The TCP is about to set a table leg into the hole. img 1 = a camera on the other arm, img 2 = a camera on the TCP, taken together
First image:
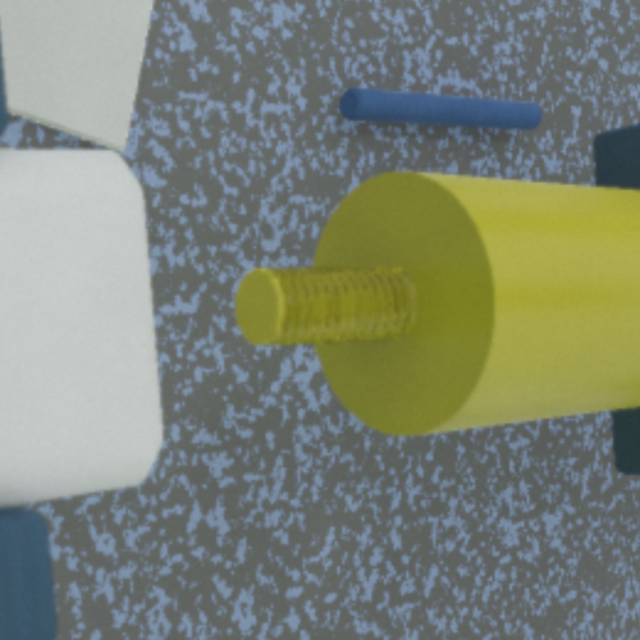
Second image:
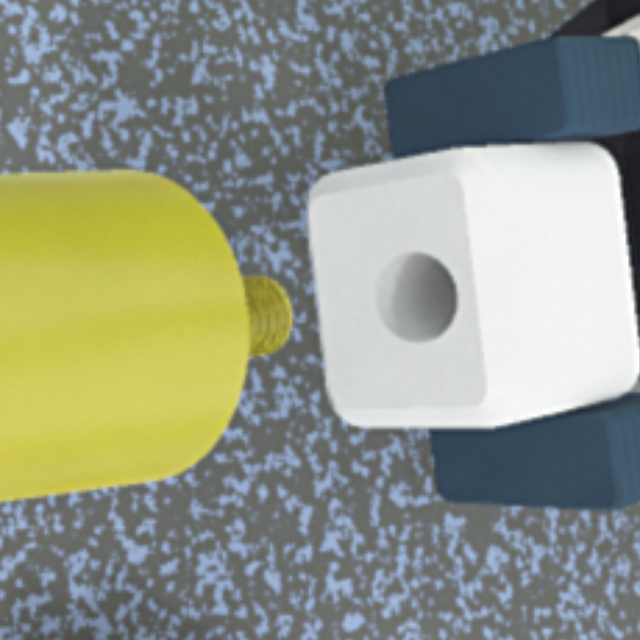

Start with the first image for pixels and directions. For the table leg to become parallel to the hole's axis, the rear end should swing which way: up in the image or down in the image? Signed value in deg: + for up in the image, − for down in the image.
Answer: 3

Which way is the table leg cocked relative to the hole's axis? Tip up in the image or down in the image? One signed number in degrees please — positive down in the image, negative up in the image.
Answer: -3

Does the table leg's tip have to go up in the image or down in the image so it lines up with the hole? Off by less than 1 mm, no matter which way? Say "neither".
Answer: neither

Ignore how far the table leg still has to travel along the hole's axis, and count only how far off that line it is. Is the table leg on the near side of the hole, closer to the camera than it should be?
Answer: No

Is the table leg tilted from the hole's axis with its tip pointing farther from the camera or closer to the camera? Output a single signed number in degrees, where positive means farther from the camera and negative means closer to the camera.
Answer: 1
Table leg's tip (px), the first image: [256, 307]
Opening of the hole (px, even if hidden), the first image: [112, 314]
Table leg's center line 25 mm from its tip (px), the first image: [441, 302]
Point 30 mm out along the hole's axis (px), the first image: [369, 295]
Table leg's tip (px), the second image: [261, 315]
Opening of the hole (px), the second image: [415, 297]
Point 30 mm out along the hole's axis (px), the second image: [207, 328]
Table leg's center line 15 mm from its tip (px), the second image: [149, 324]
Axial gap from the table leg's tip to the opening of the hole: 19 mm
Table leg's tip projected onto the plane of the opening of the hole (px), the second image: [382, 297]
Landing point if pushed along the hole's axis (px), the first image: [91, 319]

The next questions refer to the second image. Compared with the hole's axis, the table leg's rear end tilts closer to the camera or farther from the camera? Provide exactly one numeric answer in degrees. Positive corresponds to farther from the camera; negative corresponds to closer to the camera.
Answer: -1
